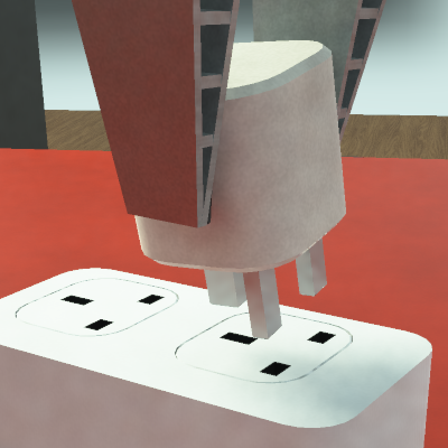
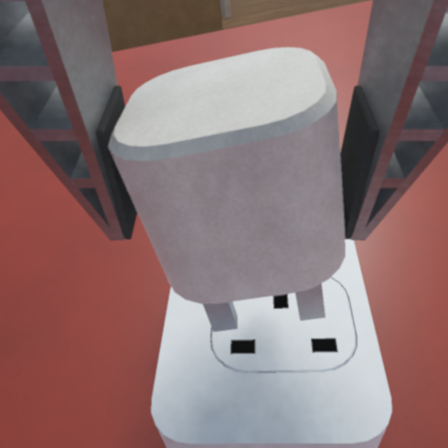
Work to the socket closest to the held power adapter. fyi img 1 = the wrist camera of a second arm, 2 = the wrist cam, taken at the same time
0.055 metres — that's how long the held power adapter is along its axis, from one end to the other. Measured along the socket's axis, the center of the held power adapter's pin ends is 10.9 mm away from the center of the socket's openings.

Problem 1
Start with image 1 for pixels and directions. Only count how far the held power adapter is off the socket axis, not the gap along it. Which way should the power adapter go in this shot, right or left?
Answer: It should go right.
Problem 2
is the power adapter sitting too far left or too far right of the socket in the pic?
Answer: too far left
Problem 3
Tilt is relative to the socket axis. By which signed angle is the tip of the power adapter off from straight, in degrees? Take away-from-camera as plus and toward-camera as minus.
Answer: +5°
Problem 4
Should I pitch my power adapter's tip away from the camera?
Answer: No.
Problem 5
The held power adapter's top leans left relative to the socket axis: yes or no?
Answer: Yes
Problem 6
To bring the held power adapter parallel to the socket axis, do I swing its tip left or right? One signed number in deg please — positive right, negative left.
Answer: -8
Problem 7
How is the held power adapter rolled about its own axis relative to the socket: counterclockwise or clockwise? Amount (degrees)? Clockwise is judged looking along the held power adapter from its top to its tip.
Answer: Counterclockwise, 1 deg
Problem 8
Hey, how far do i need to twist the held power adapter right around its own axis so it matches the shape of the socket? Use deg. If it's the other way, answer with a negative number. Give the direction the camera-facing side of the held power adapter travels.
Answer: -1
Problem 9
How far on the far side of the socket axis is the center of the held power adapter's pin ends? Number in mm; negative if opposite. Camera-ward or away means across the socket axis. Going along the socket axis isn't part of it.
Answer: -3
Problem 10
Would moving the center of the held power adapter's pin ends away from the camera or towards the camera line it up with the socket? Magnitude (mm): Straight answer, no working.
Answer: Away, 3 mm
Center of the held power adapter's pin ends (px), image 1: (255, 306)
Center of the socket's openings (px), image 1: (264, 344)
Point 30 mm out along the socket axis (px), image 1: (265, 222)
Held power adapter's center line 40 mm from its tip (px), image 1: (230, 137)
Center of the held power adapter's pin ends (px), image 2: (267, 293)
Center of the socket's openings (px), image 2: (281, 317)
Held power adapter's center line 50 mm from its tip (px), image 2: (224, 116)
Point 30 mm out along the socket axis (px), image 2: (282, 241)
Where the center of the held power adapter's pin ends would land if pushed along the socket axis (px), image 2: (267, 317)
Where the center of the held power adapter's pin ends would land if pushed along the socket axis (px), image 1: (255, 349)
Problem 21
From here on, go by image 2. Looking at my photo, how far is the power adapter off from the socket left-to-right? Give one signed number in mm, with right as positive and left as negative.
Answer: -4 mm
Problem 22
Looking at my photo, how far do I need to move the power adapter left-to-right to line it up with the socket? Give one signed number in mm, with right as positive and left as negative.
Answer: +4 mm
